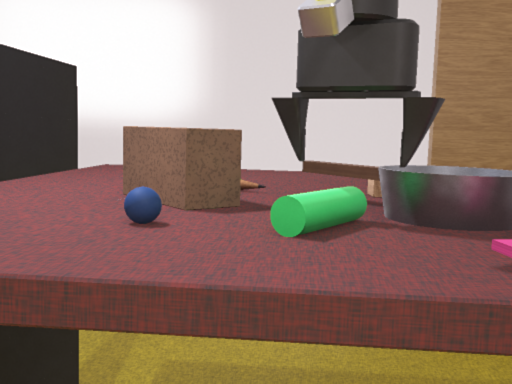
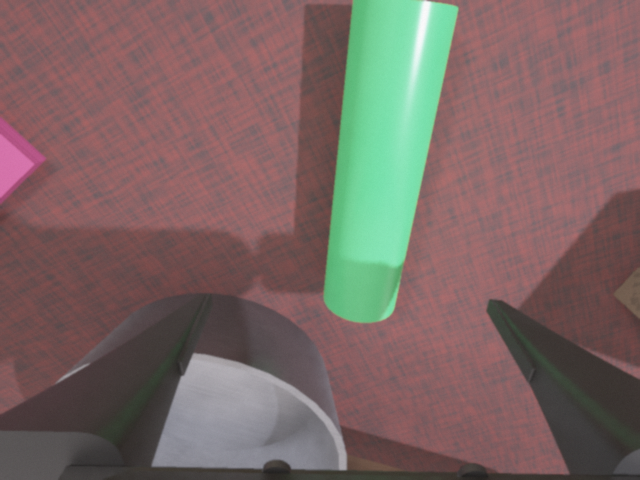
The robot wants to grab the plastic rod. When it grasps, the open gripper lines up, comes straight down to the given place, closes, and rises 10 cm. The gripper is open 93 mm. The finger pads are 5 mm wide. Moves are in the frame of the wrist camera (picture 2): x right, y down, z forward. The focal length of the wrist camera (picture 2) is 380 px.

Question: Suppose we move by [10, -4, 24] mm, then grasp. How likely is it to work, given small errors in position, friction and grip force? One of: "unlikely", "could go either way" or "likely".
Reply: unlikely

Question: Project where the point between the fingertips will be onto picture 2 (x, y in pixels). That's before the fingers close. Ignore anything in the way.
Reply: [369, 282]

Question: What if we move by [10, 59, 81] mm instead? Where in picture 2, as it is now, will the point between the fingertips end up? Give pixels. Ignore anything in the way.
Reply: [355, 385]

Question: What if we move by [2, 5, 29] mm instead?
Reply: [349, 303]

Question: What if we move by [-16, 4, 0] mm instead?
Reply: [303, 313]

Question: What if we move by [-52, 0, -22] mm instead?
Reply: [170, 314]

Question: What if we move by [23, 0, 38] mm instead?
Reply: [396, 287]

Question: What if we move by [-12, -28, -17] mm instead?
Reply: [311, 217]

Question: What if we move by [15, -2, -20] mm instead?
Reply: [408, 308]
